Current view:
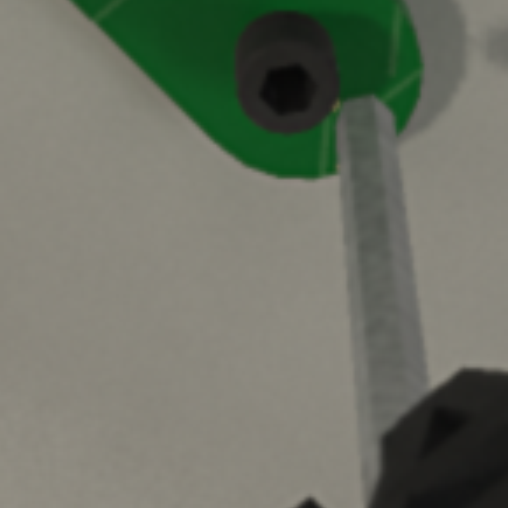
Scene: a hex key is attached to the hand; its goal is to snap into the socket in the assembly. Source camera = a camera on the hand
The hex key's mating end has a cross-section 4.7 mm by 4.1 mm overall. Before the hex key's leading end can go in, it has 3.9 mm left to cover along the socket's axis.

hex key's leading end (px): (364, 118)
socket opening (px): (288, 89)
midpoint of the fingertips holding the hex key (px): (385, 504)
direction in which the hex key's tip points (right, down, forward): [-0.06, -0.46, 0.88]
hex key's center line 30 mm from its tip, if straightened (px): (401, 318)
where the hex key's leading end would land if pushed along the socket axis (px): (360, 97)
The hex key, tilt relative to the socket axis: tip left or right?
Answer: right
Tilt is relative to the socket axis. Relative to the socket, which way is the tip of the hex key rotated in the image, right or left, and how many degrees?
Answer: Right, 2 degrees
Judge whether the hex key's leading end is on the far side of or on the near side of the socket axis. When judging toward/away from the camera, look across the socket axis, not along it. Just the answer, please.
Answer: far side
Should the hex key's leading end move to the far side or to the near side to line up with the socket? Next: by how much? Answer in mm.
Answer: near side, 2 mm
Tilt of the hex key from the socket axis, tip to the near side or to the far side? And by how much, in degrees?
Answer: near side, 1°
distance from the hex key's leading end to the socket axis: 6 mm
